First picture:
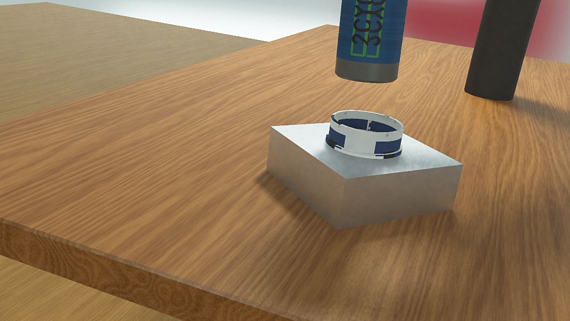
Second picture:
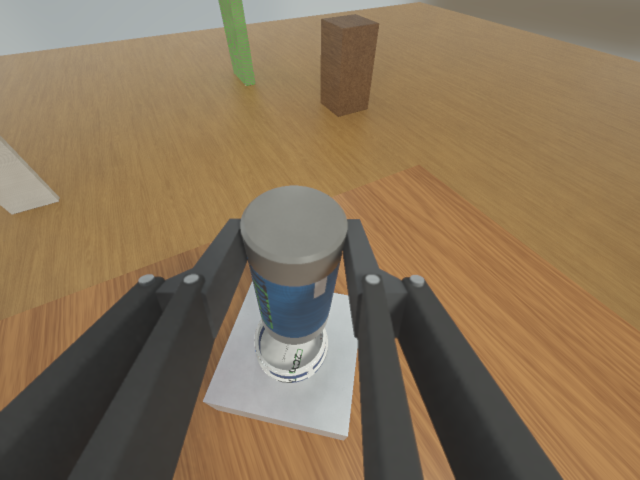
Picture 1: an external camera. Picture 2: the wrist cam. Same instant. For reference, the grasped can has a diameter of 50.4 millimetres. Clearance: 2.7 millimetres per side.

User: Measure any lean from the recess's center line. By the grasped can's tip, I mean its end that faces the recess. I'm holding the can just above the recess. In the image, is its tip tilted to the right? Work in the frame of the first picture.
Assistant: Yes
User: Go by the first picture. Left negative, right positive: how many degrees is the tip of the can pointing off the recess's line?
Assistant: 2.6°
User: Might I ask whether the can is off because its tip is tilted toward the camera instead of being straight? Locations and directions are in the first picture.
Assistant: Yes
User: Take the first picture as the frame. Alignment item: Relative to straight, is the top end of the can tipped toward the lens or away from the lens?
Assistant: The top end is tipped 2.4° away from the lens.
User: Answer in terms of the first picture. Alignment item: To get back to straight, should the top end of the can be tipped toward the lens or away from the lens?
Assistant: The top end should be tipped 2.4° toward the lens.
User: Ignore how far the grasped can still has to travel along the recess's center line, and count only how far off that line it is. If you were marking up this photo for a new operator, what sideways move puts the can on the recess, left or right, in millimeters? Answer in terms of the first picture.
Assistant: Right, 7 mm
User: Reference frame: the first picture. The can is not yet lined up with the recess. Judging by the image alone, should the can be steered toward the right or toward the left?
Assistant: Toward the right
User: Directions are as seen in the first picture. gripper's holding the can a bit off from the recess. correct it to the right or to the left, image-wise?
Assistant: to the right
